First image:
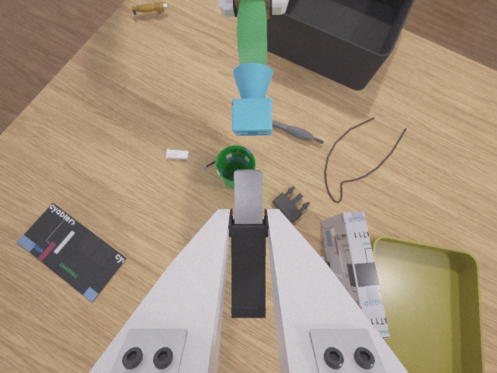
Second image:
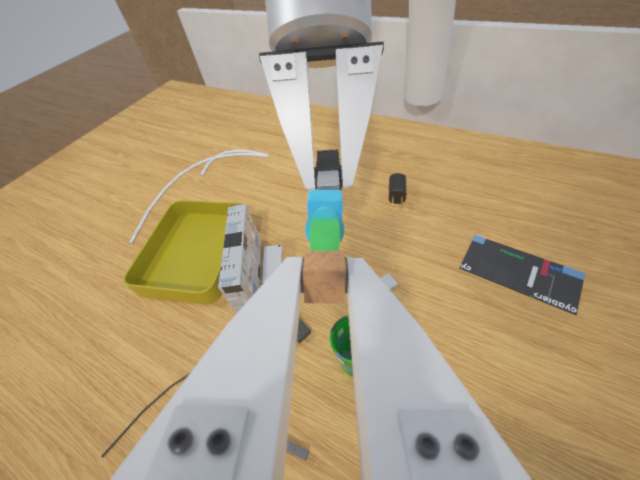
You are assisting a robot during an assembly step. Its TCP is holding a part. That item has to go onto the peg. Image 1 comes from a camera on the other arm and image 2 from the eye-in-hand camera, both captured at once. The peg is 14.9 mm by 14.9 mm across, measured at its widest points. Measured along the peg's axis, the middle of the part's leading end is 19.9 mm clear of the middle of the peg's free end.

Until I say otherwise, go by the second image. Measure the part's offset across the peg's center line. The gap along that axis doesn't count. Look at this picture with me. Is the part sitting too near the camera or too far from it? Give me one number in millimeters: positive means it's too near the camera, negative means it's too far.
+1.5 mm
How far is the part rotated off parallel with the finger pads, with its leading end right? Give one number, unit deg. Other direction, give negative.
0
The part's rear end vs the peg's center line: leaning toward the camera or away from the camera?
away
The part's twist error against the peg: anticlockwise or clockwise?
The twist error is clockwise.
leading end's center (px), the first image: (252, 133)
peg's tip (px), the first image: (248, 170)
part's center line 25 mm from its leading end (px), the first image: (252, 85)
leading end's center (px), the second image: (325, 205)
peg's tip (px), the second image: (328, 194)
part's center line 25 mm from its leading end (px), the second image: (324, 224)
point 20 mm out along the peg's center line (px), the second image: (329, 207)
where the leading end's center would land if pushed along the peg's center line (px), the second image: (325, 192)
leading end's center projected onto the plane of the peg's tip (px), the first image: (252, 170)
